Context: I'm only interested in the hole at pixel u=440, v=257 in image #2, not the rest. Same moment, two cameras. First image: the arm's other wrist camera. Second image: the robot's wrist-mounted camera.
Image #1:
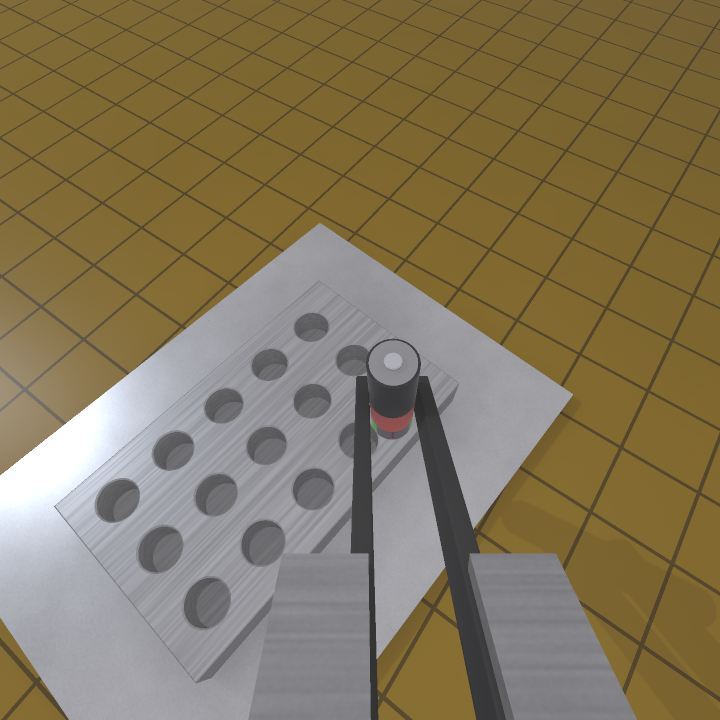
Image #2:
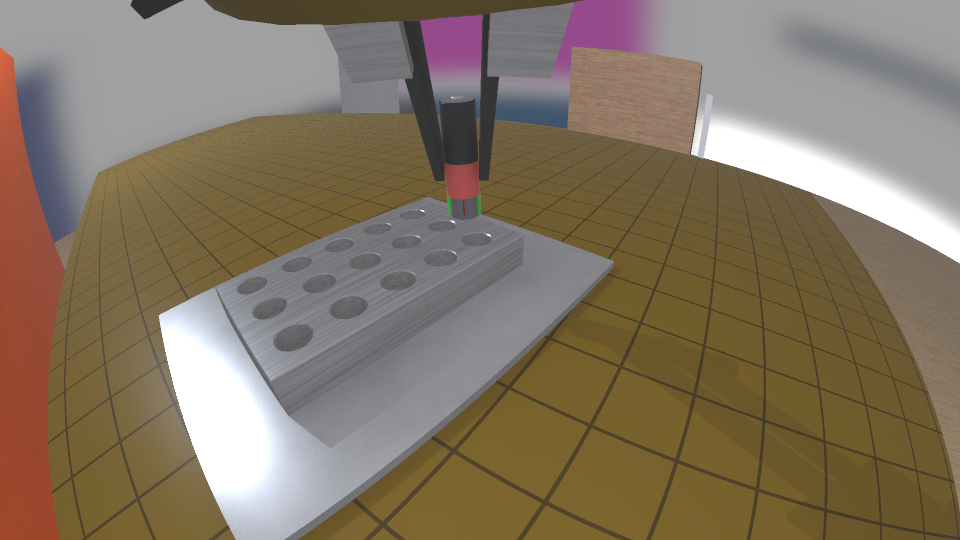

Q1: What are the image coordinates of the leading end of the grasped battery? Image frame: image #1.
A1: (391, 420)

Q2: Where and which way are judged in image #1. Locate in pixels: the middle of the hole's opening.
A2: (358, 439)

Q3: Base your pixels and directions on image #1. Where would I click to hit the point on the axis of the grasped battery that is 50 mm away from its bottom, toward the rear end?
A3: (393, 362)

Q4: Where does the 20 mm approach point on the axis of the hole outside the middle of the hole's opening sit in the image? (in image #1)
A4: (358, 420)

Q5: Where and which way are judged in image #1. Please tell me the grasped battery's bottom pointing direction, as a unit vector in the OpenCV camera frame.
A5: [0.05, 0.41, 0.91]

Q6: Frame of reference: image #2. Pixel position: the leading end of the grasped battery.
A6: (464, 212)

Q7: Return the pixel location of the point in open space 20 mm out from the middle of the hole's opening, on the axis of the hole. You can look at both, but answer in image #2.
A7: (438, 218)

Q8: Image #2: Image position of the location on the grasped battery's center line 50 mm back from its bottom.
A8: (457, 99)

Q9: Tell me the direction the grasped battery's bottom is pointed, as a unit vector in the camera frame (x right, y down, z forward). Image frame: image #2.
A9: [0.04, 0.81, 0.59]

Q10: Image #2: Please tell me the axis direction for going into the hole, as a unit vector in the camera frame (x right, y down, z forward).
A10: [0.00, 0.85, 0.52]

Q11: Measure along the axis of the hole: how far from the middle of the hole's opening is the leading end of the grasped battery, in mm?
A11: 23 mm

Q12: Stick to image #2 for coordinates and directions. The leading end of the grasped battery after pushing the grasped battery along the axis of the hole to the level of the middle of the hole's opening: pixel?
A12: (465, 258)

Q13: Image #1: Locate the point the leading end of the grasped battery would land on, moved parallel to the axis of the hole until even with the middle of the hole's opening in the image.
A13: (388, 442)

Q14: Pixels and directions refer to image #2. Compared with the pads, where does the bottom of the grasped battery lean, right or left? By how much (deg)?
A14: right, 3°

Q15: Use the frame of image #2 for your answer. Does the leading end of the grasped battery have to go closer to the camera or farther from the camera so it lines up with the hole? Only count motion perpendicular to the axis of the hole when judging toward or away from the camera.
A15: farther

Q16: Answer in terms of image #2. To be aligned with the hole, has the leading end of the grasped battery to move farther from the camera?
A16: yes

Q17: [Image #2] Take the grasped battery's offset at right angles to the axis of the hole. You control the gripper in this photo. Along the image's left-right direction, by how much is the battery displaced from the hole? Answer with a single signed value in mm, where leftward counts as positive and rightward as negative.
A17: -12 mm

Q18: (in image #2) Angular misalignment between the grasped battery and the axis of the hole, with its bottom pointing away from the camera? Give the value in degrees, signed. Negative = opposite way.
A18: 4

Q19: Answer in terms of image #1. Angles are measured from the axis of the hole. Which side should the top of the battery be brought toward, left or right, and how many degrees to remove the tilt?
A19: Right, 2°

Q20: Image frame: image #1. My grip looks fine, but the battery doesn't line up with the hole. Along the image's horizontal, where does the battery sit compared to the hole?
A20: To the right of it.

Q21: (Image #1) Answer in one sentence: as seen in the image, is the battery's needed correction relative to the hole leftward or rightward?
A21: Its needed correction is leftward.
